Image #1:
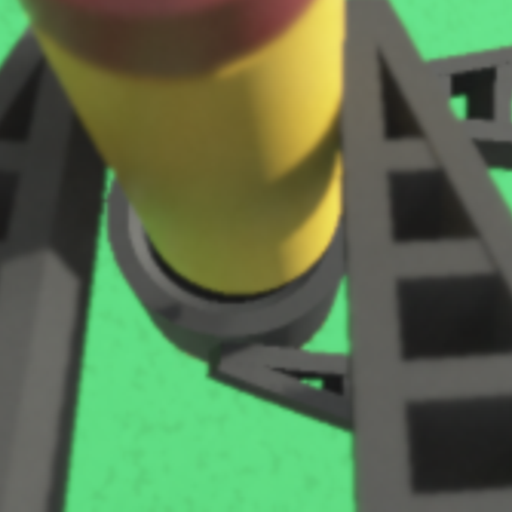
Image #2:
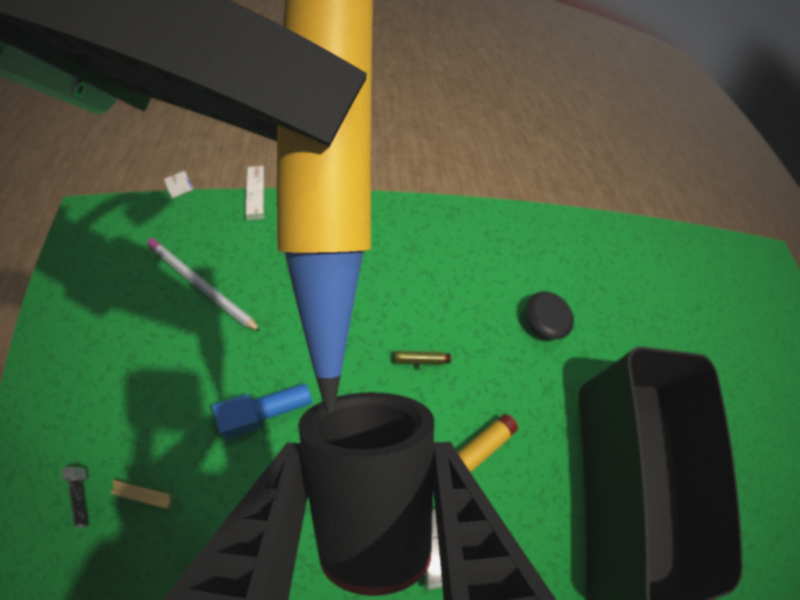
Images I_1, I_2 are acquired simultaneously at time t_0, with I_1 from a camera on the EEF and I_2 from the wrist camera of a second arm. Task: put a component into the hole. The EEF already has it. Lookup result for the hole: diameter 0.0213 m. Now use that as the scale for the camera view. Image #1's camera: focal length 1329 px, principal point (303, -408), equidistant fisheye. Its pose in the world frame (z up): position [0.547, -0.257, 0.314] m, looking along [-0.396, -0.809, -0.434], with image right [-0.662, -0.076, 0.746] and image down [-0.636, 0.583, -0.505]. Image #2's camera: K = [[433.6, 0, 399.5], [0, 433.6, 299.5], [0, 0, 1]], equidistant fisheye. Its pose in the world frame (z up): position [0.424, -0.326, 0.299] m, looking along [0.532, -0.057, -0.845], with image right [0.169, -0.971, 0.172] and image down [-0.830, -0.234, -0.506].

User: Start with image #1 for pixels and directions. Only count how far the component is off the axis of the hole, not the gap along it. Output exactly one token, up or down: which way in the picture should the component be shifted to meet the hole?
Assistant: up

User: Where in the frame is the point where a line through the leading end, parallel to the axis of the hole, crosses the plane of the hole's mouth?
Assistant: (259, 274)

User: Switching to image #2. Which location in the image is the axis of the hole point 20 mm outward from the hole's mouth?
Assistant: (361, 331)

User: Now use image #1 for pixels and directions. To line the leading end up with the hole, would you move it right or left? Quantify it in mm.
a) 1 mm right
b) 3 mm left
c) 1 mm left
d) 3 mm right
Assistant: b

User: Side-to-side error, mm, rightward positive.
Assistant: 3 mm

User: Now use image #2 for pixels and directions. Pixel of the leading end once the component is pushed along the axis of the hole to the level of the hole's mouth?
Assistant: (331, 429)

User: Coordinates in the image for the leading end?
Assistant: (329, 410)

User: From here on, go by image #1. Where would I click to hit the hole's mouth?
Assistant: (230, 215)

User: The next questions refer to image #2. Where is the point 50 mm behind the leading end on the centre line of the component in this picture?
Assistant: (323, 158)

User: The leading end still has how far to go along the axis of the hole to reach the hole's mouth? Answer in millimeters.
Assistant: 4 mm

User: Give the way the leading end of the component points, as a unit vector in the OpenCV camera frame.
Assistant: [0.00, 0.99, 0.17]

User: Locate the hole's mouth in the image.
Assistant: (366, 420)

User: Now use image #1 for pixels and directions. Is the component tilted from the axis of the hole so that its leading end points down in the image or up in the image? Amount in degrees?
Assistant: Down, 1°

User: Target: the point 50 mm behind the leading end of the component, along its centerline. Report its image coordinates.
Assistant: (226, 146)

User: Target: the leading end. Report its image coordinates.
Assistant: (259, 268)

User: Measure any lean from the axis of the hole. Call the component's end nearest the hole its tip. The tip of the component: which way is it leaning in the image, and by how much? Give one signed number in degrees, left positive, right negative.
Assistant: -3°

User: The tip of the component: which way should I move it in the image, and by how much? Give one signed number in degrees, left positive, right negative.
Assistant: 3°
